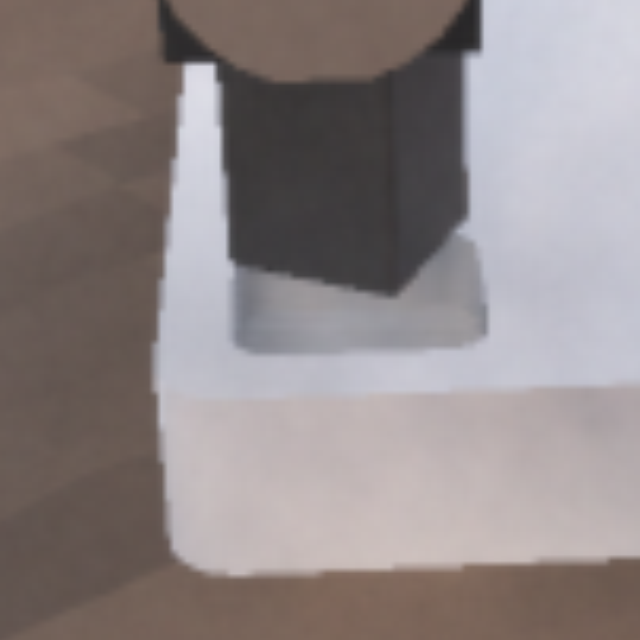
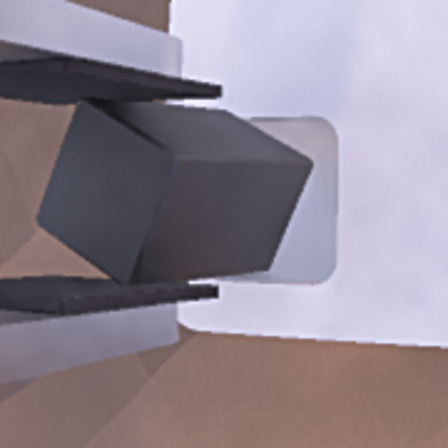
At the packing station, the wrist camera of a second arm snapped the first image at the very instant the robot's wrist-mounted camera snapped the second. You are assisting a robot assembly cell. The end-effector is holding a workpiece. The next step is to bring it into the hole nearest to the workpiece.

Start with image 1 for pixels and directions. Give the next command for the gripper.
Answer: Twist the workpiece 26 degrees counterclockwise, as seen from its rear end. Then guide it straight in.
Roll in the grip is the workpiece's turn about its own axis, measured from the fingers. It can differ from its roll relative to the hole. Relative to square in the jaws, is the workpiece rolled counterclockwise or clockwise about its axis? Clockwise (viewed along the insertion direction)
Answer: Clockwise
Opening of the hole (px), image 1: (358, 290)
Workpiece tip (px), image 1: (350, 242)
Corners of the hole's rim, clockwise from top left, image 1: (234, 238), (475, 230), (492, 347), (228, 357)
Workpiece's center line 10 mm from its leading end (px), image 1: (346, 129)
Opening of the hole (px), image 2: (265, 200)
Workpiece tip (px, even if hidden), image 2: (246, 189)
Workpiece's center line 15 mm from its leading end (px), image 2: (173, 190)
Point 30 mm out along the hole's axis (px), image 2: (112, 196)
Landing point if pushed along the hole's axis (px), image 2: (262, 190)
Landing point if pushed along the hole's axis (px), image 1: (352, 284)
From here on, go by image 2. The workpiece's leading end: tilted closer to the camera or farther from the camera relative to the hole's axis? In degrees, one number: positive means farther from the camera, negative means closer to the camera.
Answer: 0
